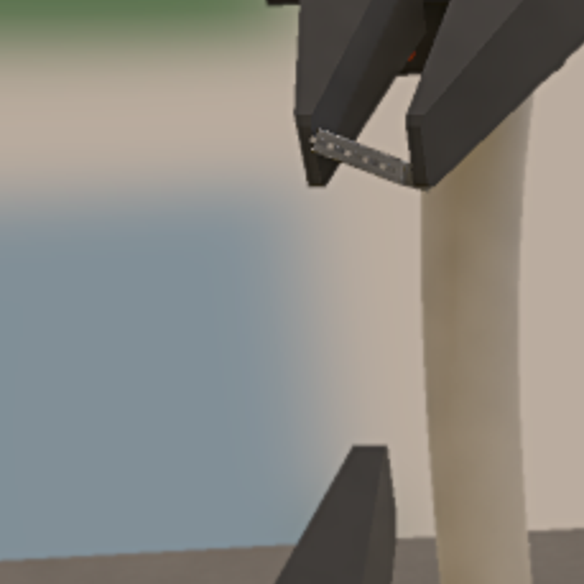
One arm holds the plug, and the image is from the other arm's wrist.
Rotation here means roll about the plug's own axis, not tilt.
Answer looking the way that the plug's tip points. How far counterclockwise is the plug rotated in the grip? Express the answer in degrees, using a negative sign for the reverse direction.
20

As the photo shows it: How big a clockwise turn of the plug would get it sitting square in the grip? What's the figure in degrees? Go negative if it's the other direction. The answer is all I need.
-20

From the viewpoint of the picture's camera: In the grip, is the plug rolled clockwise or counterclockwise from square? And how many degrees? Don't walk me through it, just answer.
clockwise, 20 degrees
